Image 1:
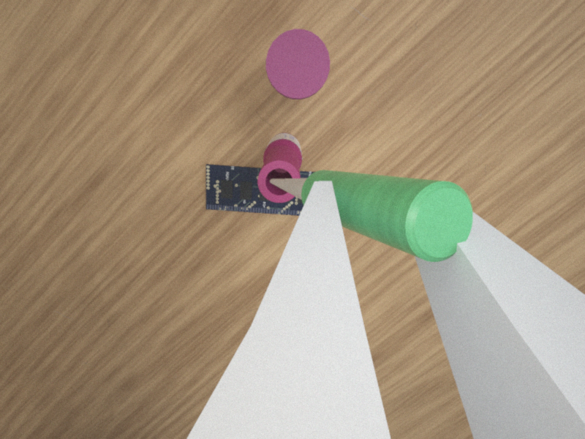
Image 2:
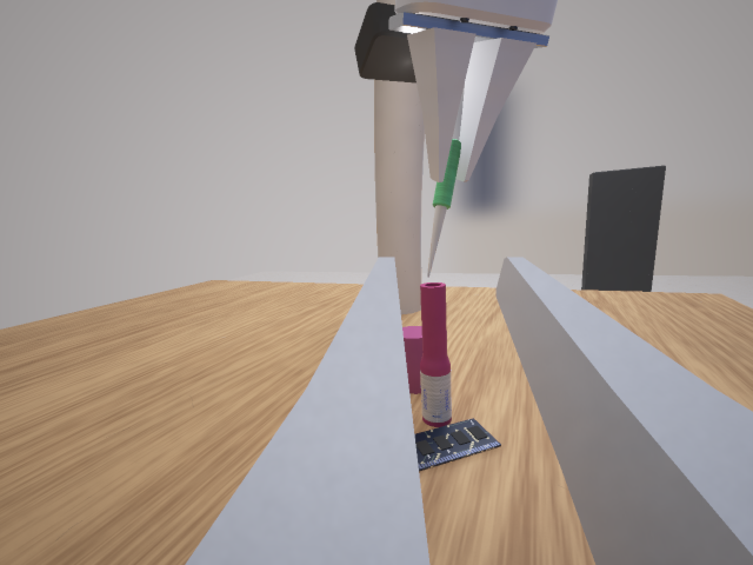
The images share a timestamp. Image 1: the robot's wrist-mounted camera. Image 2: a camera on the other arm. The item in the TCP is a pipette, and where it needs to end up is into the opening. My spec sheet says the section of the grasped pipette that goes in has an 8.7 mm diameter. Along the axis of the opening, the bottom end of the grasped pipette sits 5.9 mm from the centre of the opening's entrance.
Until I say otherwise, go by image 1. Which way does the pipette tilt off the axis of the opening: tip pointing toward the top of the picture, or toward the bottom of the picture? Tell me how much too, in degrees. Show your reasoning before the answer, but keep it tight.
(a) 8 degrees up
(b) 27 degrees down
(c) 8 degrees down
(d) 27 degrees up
Tip at [272, 181]
50 mm back along its center line: [319, 192]
If it were straight, that would be at [263, 218]
The difference has a component of 22.5 px toward the top of the picture
At about 3.39 px/mm, that's 22.5 / 3.39 = 6.6 mm
Its tail end leans asin(6.6 / 50) = 8° that way, so its tip points toward the bottom of the picture
Final answer: c
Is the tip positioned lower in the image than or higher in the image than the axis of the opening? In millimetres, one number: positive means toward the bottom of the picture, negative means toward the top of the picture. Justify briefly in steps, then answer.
Tip at [272, 181], opening at [279, 182]
Gap along the axis ≈ 5.9 mm
Pushed straight in, it lands at [272, 178]
Its miss has a component of 3.9 px toward the top of the picture
Scale that way ≈ 2.3 px/mm
Offset = 3.9 / 2.3 = 1.7 mm
Final answer: -1.7
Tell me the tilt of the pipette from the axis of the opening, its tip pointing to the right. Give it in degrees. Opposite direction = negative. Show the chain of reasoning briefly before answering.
Tip at [272, 181]
50 mm back along its center line: [319, 192]
If it were straight, that would be at [263, 218]
The difference has a component of 56.8 px to the right
At about 3.52 px/mm, that's 56.8 / 3.52 = 16.1 mm
Its tail end leans asin(16.1 / 50) = 19° that way, so its tip points to the left
Final answer: -19
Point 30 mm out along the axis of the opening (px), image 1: [276, 200]
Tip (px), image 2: [428, 276]
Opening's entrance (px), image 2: [432, 284]
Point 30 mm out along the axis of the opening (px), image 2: [431, 243]
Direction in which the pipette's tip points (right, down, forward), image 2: [-0.19, 0.98, -0.03]
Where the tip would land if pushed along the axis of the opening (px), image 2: [428, 284]
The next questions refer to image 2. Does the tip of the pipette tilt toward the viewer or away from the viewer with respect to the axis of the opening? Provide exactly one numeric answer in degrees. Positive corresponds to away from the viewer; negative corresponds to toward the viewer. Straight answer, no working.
-16
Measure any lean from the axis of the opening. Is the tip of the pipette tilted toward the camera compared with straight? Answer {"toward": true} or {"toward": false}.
{"toward": true}
